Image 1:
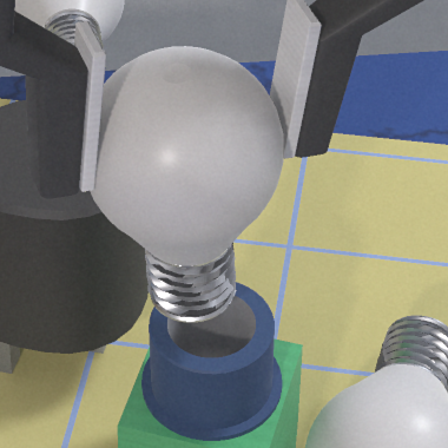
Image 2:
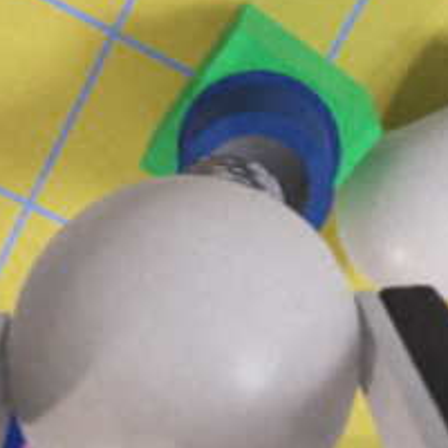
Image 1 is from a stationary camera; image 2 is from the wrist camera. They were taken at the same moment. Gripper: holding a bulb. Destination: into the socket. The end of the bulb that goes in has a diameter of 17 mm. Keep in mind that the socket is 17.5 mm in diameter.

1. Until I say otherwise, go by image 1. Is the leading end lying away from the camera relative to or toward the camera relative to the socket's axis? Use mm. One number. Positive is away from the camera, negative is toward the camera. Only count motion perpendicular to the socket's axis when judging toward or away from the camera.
-0.2
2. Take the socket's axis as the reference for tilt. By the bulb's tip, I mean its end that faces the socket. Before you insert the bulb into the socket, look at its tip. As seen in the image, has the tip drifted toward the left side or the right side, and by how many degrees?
The right side, 2 degrees
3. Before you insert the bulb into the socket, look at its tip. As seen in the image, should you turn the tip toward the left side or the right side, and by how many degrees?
The left side, 2 degrees
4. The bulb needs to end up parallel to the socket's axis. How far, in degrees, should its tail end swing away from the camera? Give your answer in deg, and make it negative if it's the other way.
1
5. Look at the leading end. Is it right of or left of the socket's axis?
left
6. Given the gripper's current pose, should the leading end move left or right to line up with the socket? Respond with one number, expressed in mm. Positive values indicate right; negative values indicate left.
3.6
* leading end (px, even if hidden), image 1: (192, 291)
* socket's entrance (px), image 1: (211, 323)
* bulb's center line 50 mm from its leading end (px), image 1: (178, 98)
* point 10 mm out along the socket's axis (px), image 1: (211, 289)
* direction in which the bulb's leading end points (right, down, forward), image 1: [0.08, 0.65, 0.76]
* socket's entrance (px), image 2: (254, 189)
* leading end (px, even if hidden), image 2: (227, 206)
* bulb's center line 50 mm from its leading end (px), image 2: (165, 420)
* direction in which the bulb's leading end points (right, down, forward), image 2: [0.09, -0.33, 0.94]
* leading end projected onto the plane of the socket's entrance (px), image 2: (231, 182)
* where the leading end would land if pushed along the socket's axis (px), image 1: (192, 324)
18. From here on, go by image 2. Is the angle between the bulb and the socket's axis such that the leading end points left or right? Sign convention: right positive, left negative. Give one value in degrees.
2
